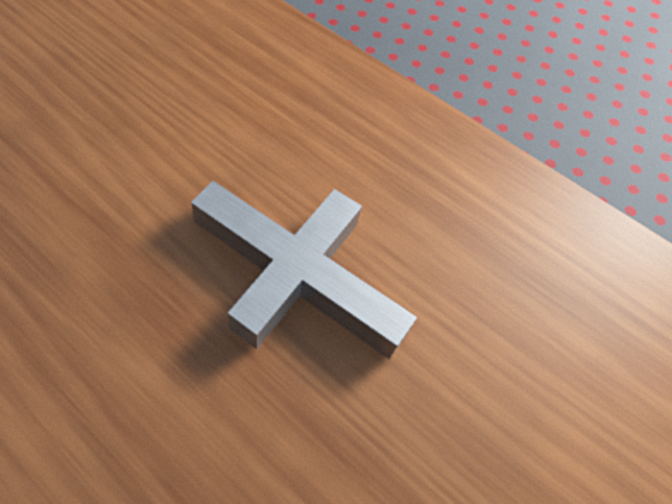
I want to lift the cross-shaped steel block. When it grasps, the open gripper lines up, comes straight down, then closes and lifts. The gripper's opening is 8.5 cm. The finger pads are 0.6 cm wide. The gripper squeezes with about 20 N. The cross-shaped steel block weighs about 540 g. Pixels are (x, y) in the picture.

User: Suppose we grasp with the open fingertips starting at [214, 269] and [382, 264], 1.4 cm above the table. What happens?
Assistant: It's held firmly, and lifts cleanly.
